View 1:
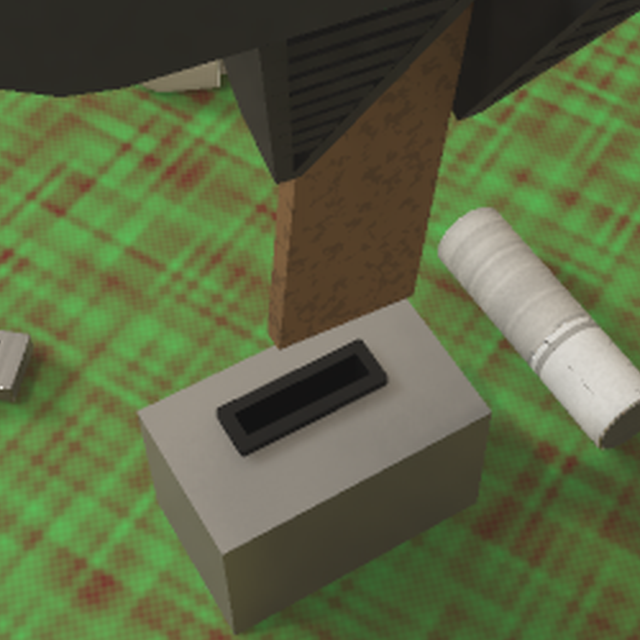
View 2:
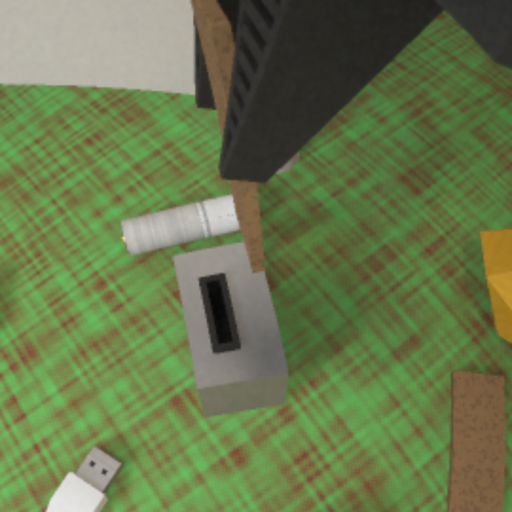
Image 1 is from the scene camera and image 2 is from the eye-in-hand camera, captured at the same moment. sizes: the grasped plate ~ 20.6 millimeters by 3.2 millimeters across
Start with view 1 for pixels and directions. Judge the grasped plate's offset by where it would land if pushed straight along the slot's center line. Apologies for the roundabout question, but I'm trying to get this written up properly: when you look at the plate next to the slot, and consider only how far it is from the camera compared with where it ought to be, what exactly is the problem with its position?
It's too close to the camera
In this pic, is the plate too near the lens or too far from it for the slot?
Too near
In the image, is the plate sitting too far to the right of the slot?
Yes
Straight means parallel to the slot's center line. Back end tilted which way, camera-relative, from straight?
Away from the camera.
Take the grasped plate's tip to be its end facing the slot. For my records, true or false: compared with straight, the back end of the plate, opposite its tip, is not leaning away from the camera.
False
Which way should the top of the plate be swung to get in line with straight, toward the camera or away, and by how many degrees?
Toward the camera, 4°
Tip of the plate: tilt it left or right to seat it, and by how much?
Right by 5°
